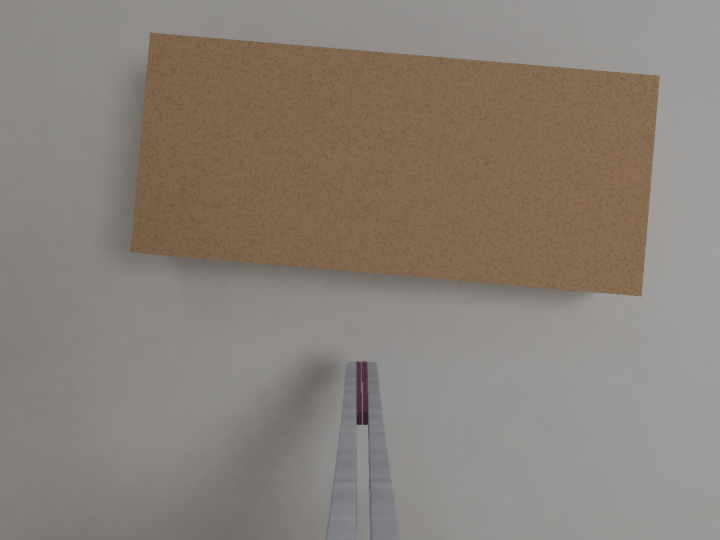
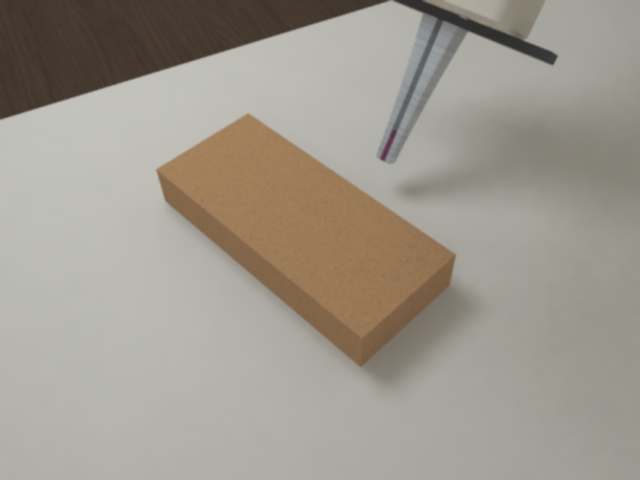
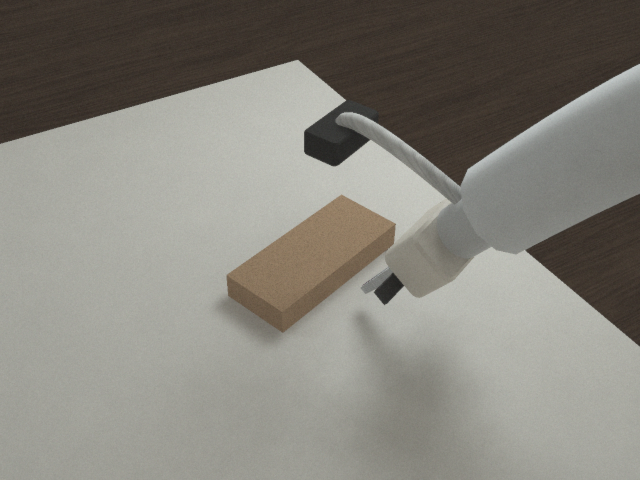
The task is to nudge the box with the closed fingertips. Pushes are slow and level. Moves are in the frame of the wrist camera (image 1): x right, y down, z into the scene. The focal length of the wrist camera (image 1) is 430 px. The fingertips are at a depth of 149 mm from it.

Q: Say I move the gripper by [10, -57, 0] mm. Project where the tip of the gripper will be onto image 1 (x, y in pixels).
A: [389, 205]

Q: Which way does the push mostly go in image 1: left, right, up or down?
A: up

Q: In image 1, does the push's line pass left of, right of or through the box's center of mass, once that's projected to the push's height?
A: Through it

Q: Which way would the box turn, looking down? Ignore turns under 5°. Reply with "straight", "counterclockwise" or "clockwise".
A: straight

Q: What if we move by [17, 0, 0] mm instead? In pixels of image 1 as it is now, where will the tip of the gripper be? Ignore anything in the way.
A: [409, 369]

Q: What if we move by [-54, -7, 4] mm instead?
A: [210, 346]

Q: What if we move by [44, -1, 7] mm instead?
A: [482, 361]

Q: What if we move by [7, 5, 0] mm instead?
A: [383, 382]
